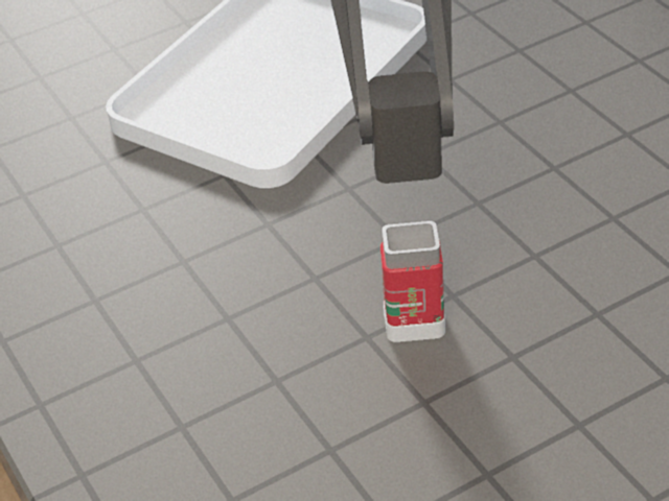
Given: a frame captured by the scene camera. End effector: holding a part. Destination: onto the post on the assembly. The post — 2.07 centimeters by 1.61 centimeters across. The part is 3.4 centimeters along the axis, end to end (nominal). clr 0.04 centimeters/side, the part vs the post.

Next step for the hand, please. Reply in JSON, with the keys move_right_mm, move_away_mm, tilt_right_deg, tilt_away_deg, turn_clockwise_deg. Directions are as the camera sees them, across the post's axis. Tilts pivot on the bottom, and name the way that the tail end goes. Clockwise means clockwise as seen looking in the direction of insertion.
{"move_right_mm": 0.0, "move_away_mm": 0.0, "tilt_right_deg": 0, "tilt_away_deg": 0, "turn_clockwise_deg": 0}
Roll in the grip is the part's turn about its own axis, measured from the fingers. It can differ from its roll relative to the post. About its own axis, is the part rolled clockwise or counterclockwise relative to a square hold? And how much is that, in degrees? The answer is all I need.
0 deg
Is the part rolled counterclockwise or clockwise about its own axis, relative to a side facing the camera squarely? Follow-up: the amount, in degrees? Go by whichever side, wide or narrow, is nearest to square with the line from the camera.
Counterclockwise, 4 deg
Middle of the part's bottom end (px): (407, 164)
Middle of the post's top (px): (410, 237)
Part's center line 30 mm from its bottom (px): (404, 98)
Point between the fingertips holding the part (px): (407, 136)
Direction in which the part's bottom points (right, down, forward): [0.07, 0.73, 0.67]
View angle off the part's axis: 51 deg
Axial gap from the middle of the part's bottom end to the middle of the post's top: 35.8 mm
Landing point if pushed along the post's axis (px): (410, 237)
